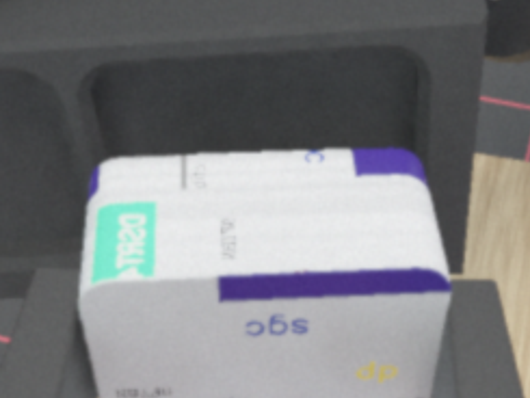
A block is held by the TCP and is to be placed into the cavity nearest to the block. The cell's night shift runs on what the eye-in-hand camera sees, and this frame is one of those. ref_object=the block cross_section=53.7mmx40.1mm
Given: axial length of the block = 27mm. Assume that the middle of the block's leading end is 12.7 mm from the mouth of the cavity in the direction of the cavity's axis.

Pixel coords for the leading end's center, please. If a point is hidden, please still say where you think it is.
(259, 245)

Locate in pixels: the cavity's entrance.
(261, 165)

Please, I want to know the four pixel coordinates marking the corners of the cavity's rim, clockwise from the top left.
(82, 74), (420, 53), (413, 242), (129, 257)

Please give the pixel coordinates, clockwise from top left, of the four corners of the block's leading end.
(85, 157), (426, 146), (402, 318), (117, 330)

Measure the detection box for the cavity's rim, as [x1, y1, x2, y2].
[82, 53, 420, 257]

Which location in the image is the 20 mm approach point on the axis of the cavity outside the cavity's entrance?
(260, 243)

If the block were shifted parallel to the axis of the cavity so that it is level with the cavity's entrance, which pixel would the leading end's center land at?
(260, 197)

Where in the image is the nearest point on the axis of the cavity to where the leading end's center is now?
(261, 213)

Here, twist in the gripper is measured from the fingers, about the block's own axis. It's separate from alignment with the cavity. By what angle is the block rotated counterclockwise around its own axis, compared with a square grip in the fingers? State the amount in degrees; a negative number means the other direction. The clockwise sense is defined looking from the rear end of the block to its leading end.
0

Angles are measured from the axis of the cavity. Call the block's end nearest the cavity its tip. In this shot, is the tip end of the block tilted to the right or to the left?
It's tilted to the left.

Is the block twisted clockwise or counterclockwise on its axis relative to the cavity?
Clockwise

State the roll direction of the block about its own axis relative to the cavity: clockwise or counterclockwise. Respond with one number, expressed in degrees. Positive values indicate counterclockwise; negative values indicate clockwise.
-4

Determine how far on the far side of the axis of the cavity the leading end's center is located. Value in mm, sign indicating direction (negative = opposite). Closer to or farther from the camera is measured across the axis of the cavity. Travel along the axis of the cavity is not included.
7

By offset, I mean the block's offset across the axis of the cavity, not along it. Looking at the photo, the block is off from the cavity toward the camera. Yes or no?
No

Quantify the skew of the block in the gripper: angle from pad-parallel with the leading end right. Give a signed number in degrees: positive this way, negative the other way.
-5

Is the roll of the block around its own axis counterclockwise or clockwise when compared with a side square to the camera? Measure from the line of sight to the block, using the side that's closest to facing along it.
Clockwise

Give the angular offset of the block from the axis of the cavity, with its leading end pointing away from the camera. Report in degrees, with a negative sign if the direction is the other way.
0
